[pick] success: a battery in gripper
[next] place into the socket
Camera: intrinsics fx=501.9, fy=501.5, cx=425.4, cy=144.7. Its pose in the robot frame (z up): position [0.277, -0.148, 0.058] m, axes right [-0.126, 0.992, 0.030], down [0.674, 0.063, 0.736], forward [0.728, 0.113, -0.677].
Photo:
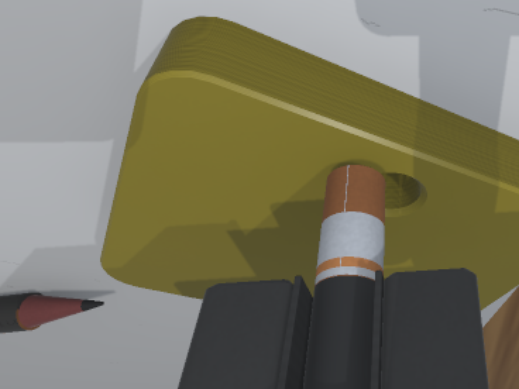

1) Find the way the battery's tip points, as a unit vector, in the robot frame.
[-0.04, -0.01, -1.00]
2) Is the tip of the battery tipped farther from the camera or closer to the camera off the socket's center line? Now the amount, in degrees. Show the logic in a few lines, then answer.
Tip at [356, 181]
30 mm back along its center line: [344, 352]
If it were straight, that would be at [342, 348]
The difference has a component of 3.3 px farther from the camera
At about 2.67 px/mm, that's 3.3 / 2.67 = 1.2 mm
Its tail end leans asin(1.2 / 30) = 2° that way, so its tip points closer to the camera
So: Closer, 2°
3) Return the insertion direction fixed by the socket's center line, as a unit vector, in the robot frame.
[0.00, 0.00, -1.00]
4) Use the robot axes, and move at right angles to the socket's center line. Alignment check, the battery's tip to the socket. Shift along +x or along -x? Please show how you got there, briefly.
Move right ≈ 6.5 mm, along [-0.02, 1.00, 0.00]
Move farther from the camera ≈ 6.6 mm, along [1.00, 0.02, 0.00]
x: 6.5 × -0.02 + 6.6 × 1.0 = 6.5 mm
So: +x
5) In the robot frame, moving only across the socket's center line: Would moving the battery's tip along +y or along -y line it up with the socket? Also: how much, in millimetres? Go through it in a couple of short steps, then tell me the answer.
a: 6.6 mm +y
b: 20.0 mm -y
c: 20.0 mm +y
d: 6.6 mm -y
Move right ≈ 6.5 mm, along [-0.02, 1.00, 0.00]
Move farther from the camera ≈ 6.6 mm, along [1.00, 0.02, 0.00]
y: 6.5 × 1.0 + 6.6 × 0.02 = 6.6 mm
So: a
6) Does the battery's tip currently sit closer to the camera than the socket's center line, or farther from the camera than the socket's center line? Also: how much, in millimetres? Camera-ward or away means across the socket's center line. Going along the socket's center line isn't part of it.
Closer, 6.6 mm
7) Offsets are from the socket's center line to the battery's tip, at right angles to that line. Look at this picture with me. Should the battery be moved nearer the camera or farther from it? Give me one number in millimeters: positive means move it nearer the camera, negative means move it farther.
-6.6 mm
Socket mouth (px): [390, 196]
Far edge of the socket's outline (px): [388, 213]
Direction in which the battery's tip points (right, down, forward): [-0.04, -0.76, 0.64]
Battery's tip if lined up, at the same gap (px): [390, 204]
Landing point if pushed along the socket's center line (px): [357, 172]
